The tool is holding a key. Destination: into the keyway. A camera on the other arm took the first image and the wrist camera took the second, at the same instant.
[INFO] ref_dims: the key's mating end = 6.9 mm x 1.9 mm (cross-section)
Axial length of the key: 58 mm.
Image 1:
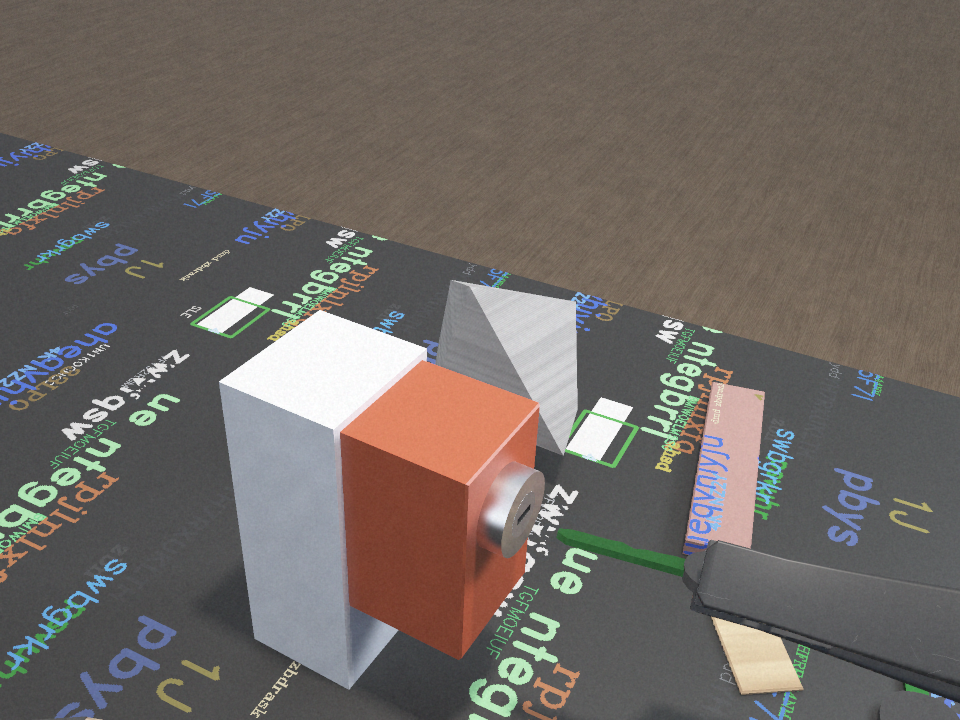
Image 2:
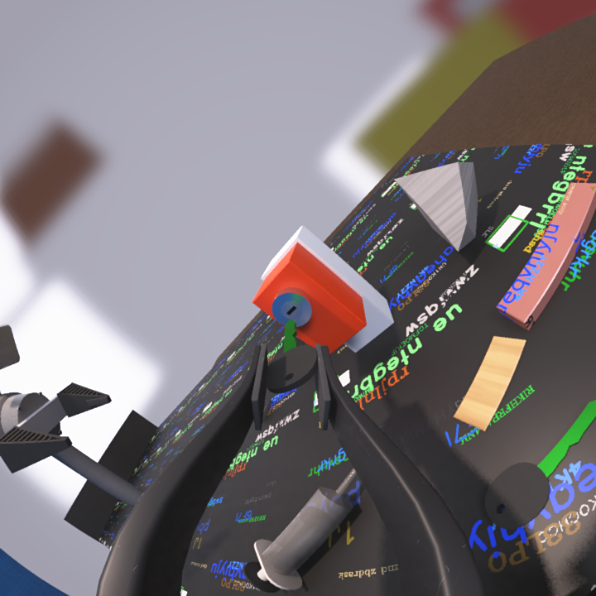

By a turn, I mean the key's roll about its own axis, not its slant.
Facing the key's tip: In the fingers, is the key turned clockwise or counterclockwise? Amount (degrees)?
30° clockwise
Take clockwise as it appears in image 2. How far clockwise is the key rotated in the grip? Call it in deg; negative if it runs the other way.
-30
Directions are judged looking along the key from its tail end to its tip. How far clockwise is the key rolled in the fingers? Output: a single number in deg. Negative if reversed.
-30
